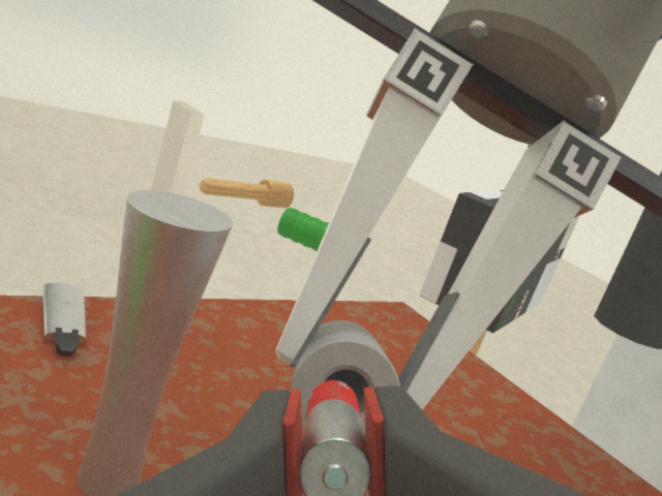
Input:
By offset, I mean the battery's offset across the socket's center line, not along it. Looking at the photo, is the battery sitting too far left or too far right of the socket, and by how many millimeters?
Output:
Too far left, 3 mm

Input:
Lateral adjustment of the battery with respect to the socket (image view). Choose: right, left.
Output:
Right
